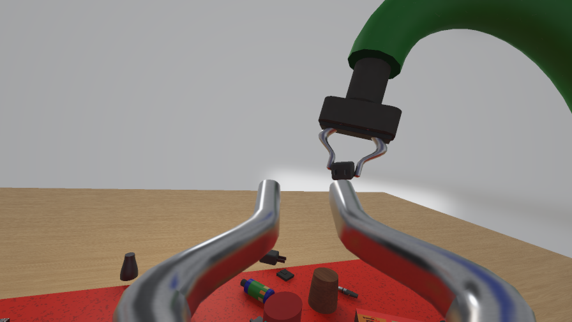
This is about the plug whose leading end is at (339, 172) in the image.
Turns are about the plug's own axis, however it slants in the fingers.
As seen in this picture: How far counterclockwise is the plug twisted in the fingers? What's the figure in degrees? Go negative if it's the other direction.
+17

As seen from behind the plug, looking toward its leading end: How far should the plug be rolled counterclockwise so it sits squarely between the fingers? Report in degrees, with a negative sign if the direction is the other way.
+17

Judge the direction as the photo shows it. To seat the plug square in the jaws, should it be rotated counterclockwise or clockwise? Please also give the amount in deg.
17 degrees clockwise

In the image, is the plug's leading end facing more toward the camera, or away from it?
Toward

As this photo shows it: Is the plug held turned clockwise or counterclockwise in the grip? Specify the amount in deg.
17 degrees counterclockwise
